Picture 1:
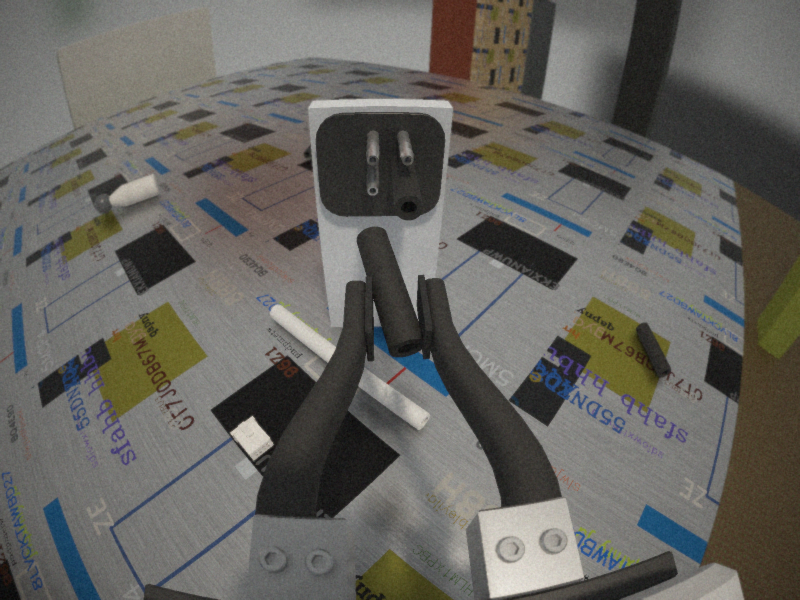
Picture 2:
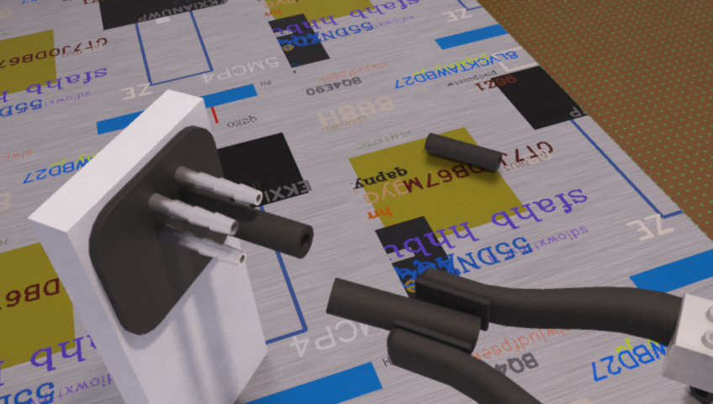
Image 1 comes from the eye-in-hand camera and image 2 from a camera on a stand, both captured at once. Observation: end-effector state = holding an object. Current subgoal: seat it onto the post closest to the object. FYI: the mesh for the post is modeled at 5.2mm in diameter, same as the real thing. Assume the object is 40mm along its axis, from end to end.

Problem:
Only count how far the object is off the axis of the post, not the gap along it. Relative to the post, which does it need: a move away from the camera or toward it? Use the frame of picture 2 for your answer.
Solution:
toward

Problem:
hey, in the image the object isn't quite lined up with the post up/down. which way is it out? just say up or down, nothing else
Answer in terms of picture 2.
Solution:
down

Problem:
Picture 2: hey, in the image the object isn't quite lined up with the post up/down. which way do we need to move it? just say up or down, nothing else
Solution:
up

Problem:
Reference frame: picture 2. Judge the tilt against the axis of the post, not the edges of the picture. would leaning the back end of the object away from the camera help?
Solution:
no

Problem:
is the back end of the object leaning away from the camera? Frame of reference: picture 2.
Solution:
yes

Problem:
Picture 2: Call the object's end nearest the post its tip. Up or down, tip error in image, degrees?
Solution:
Down 3°

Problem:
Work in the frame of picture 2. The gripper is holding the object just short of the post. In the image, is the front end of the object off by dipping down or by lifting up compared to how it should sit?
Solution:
down

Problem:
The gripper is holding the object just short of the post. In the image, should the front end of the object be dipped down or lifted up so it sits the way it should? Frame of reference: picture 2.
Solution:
up
